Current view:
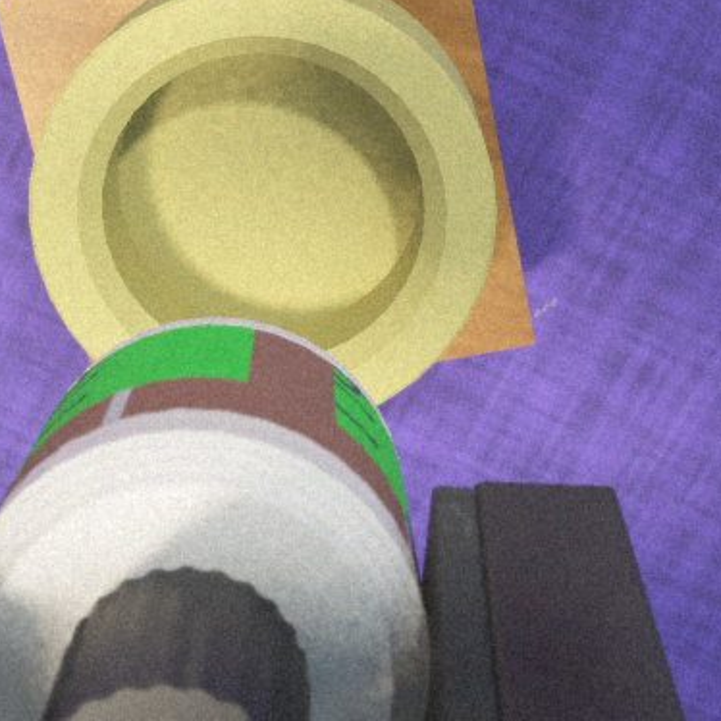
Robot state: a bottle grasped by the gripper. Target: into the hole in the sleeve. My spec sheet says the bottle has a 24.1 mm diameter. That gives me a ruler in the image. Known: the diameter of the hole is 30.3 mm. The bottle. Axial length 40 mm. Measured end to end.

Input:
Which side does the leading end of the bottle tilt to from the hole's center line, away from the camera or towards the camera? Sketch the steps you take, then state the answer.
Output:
If it were straight, the bottle would be seen about 28° from end-on
It's seen about 20° from end-on
Its tail end leans 28 - 20 = 8° towards the camera, so its leading end points away from the camera
Final answer: Away
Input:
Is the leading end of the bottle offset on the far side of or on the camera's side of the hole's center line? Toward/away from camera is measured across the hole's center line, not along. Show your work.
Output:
Leading end at (219, 486), hole at (261, 218)
Gap along the axis ≈ 42.0 mm
Pushed straight in, it lands at (262, 273)
Its miss has a component of 53.0 px away from the camera
Scale that way ≈ 10.21 px/mm
Offset = 53.0 / 10.21 = 5.2 mm
Final answer: Far side
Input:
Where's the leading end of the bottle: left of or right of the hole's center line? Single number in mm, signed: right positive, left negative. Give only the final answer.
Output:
1.2
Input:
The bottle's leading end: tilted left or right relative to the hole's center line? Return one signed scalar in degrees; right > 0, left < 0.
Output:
0
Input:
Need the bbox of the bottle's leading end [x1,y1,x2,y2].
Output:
[69, 340, 369, 629]
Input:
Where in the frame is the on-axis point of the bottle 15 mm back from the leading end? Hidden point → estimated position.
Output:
(203, 578)
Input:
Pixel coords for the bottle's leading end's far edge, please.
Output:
(189, 627)
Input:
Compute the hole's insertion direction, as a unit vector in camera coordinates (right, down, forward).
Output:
[0.04, -0.26, 0.96]
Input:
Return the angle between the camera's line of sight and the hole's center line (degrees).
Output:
18
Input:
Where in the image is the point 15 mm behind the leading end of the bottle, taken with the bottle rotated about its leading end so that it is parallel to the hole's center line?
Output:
(193, 612)
